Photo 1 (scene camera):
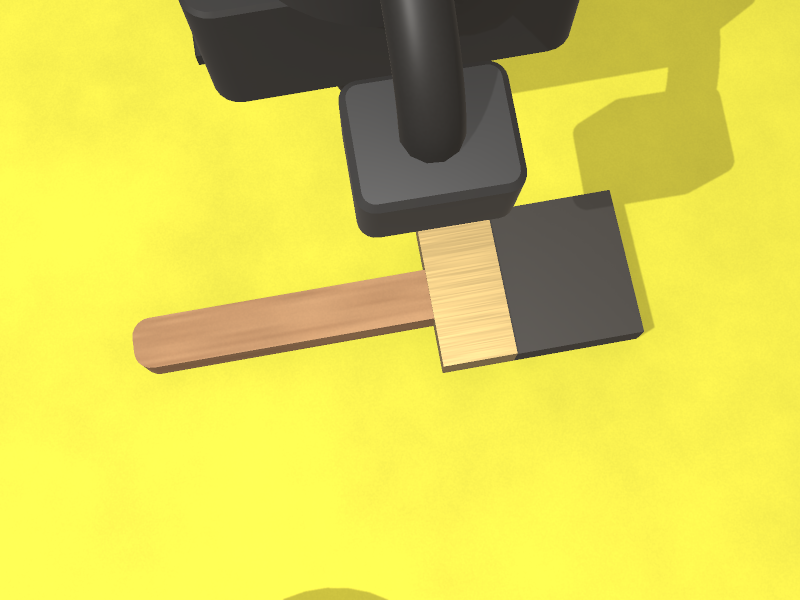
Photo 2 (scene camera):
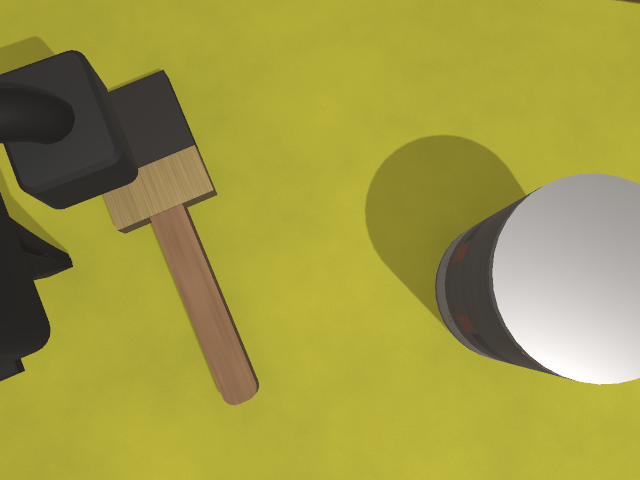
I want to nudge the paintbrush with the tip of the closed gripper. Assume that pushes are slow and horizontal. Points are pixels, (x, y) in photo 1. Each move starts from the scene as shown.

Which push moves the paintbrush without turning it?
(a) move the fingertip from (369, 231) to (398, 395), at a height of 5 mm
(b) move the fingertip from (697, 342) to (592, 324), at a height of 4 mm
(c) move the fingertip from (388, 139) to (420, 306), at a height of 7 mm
(b)

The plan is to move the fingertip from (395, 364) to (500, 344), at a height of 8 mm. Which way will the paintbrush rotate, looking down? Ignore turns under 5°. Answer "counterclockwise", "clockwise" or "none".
counterclockwise

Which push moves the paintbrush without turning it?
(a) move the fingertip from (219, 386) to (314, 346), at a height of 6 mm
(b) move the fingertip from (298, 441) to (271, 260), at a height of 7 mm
(a)
